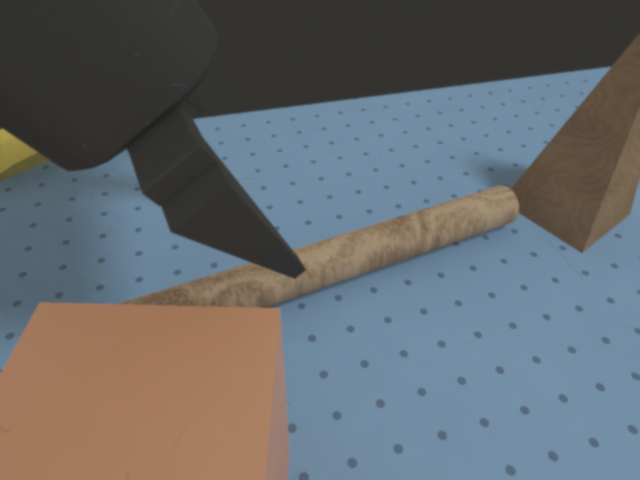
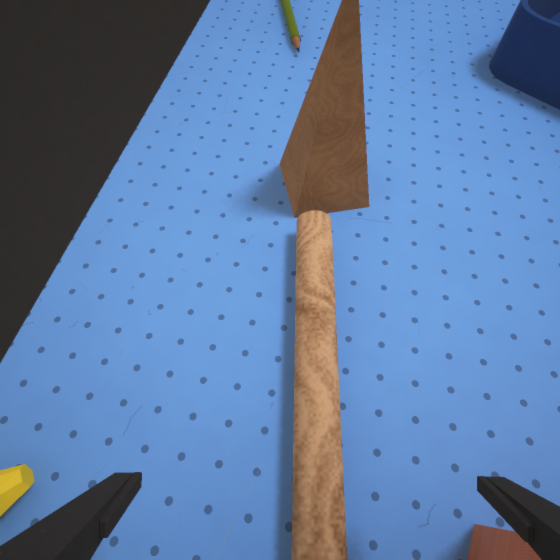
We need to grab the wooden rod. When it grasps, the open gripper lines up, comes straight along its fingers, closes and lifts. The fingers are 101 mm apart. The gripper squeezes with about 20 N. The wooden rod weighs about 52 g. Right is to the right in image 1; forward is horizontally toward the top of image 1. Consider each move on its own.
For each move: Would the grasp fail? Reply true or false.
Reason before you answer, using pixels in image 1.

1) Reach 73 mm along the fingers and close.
Open fingertips: (282, 196) and (369, 328)
Their height above the table: 8 mm
Way in: clear.
The fingers overlap it by 18 mm from their tips.
Width at the pads: 22 mm
Once gripped, the pads press on it head-on.
Weight: about 52 g
Center of mass: (336, 259)
The pads can hold that.
Answer: false

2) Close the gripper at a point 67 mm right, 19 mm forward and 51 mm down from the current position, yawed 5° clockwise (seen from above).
Open fingertips: (347, 175) and (441, 310)
Their height above the table: 21 mm
Way in: clear.
The fingers overlap it by 3 mm from their tips.
They meet a corner or a slope.
That's too steep for friction to hold.
Answer: true
